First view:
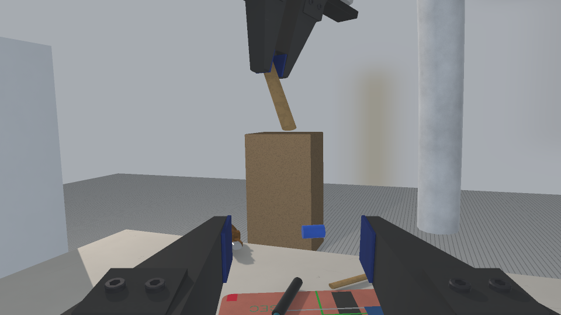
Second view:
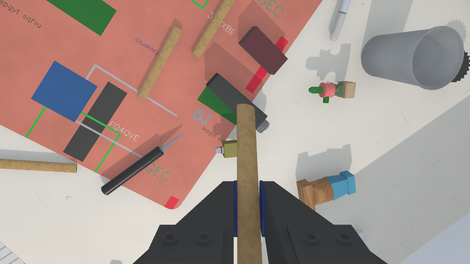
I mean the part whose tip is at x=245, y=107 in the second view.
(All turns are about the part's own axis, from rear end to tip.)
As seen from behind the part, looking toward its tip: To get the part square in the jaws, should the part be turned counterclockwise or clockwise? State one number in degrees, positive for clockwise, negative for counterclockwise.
-21

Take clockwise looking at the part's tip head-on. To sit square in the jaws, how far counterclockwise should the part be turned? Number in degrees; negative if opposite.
-21

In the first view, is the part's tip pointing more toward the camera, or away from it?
Toward

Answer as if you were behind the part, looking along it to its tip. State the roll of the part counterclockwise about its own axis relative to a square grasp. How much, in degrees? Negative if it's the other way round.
-21
